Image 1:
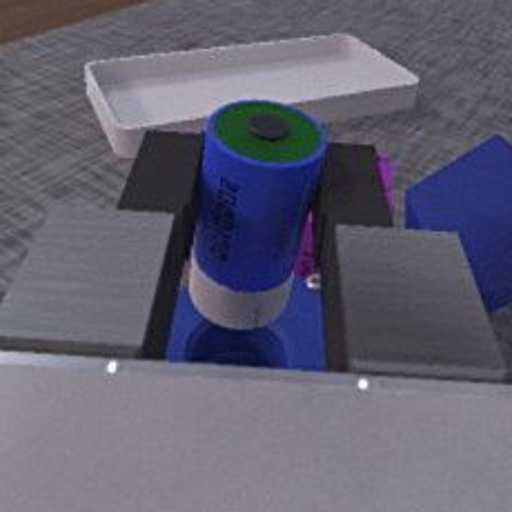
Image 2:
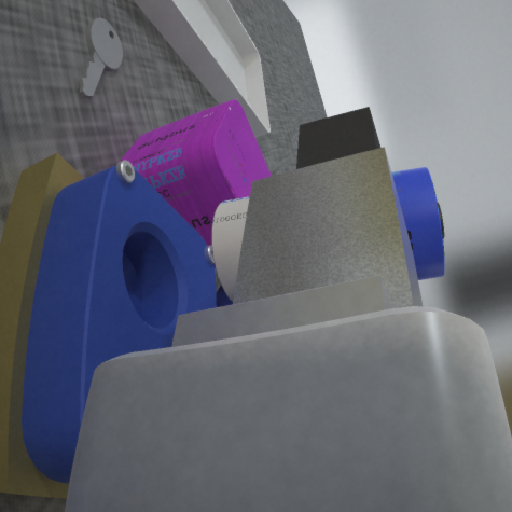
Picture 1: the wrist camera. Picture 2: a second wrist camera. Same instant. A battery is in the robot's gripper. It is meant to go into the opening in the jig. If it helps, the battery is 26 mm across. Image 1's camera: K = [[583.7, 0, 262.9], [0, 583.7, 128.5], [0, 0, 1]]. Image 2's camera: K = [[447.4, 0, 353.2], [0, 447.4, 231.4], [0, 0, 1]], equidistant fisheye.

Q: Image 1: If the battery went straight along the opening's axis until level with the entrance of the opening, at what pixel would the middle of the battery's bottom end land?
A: (235,350)
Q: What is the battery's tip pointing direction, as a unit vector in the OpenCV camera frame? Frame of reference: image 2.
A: [-0.98, 0.15, 0.09]
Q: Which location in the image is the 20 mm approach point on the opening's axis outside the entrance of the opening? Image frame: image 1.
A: (243,299)
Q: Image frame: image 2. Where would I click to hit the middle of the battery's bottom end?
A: (232,253)
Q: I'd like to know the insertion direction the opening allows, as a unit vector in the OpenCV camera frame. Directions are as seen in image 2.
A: [-0.96, 0.26, 0.11]
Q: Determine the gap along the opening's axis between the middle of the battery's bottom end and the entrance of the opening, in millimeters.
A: 24
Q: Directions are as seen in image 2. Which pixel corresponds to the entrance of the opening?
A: (157,277)
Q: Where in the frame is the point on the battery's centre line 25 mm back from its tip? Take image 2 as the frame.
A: (330,237)
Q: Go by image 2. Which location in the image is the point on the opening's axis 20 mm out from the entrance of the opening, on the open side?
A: (222,260)
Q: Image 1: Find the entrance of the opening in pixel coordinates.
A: (239,351)
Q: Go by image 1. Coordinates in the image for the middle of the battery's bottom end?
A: (238,288)
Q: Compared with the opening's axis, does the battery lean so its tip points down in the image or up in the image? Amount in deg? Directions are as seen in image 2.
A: 6° up
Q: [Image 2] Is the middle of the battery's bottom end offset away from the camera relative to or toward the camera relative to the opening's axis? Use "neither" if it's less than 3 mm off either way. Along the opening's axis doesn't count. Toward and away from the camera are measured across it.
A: neither
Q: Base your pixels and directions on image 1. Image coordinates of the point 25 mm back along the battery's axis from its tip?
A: (251,216)
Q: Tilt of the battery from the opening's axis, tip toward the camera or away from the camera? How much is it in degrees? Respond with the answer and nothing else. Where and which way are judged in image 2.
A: 1° toward
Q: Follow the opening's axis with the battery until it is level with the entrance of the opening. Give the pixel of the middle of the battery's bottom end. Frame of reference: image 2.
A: (155,274)
